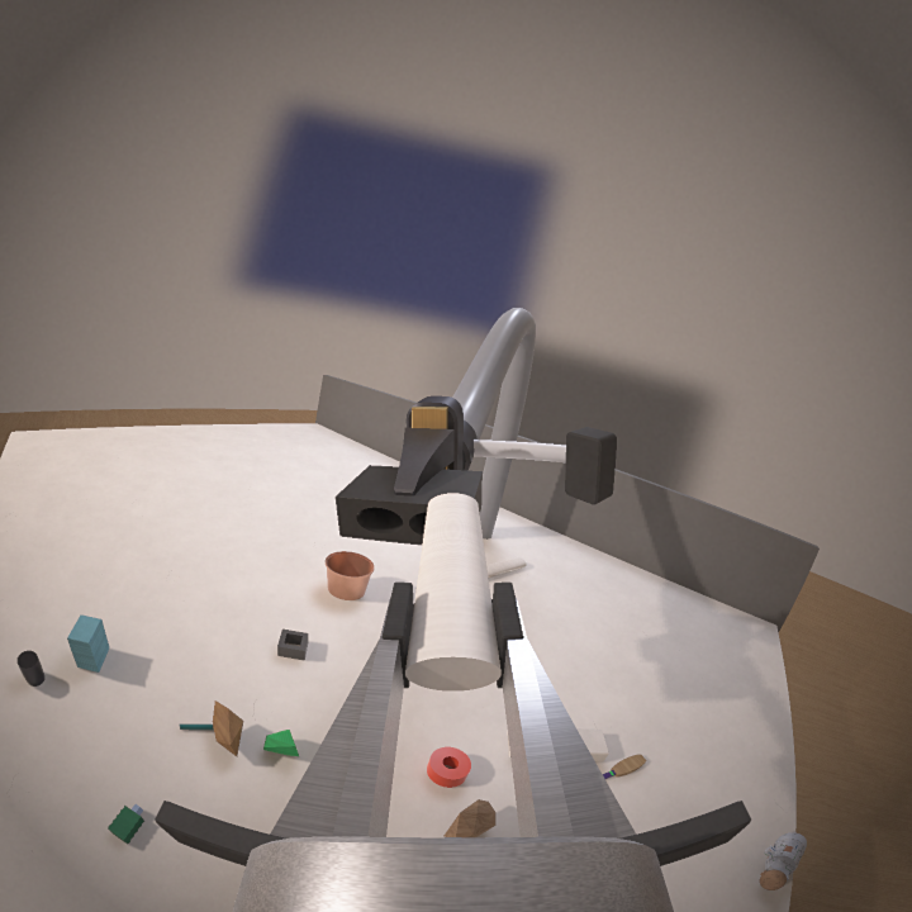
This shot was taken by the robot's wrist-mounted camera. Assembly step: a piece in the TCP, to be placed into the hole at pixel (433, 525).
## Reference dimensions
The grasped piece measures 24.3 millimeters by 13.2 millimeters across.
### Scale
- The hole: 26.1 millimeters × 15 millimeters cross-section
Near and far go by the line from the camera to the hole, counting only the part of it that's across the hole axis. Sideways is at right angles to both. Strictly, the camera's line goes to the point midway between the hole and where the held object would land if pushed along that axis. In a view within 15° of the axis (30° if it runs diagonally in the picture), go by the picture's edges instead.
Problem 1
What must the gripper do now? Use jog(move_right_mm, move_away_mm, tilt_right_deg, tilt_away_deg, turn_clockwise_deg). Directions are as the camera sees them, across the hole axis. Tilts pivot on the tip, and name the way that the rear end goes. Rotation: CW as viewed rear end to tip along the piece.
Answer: jog(-4.9, 16.0, -9, 4, 0)

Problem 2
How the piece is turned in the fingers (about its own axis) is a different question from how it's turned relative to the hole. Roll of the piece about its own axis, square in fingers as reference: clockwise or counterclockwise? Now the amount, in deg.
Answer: 0 deg
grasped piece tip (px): (453, 506)
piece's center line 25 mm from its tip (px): (453, 529)
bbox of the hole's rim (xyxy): [409, 512, 458, 538]
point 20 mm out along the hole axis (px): (424, 544)
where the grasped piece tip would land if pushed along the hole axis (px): (454, 503)
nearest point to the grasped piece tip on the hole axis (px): (432, 528)
